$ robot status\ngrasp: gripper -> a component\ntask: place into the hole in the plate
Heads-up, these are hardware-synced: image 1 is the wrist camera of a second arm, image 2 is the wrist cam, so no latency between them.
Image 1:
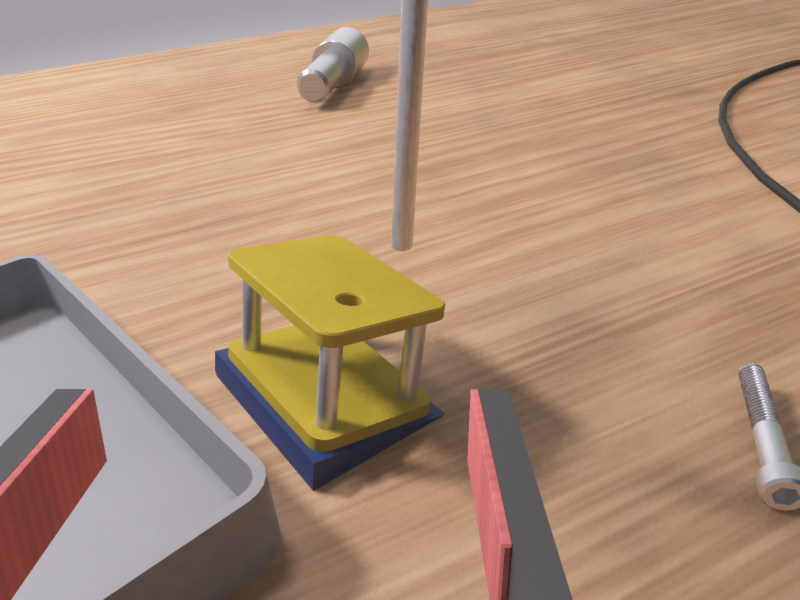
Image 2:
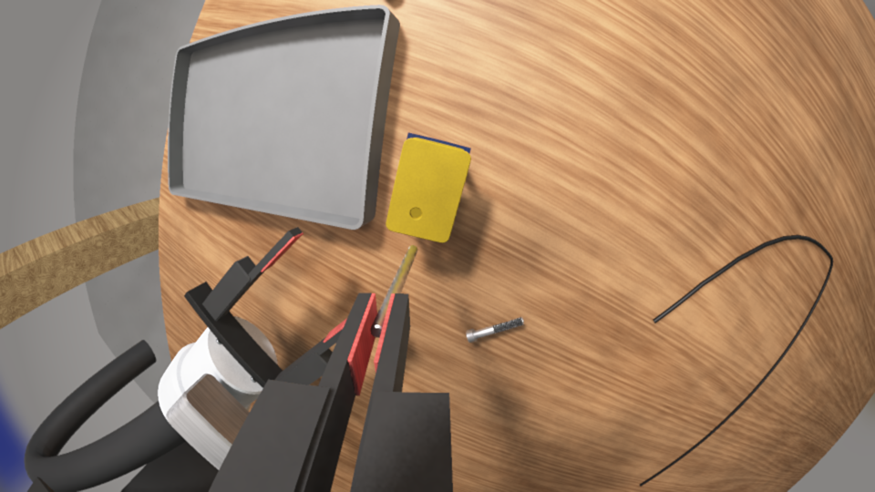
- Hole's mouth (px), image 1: (349, 299)
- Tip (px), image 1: (401, 247)
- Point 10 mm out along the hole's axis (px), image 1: (353, 258)
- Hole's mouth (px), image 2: (415, 213)
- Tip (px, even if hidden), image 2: (413, 249)
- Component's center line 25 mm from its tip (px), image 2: (403, 270)
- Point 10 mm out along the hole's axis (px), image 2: (414, 218)
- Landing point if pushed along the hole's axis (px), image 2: (415, 237)
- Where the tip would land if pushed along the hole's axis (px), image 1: (392, 320)
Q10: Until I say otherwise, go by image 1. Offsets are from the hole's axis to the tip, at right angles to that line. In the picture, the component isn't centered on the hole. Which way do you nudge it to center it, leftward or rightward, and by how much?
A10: Leftward, 9.9 mm
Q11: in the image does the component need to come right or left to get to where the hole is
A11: left
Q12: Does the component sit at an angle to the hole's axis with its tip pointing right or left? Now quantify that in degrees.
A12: 3° right
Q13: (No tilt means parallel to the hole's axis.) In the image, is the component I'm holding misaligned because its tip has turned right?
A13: Yes
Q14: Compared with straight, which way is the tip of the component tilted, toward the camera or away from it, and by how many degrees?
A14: Away from the camera, 3°
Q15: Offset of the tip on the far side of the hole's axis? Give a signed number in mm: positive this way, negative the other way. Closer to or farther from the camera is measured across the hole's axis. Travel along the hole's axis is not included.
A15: -8.5
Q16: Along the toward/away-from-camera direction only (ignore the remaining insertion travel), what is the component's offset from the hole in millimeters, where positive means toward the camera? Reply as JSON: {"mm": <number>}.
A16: {"mm": 8.5}
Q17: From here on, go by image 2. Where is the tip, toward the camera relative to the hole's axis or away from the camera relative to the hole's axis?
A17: Away
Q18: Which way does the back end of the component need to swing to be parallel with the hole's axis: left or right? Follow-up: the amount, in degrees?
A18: 5° right
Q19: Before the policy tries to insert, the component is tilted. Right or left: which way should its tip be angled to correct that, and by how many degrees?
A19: Left, 5 degrees
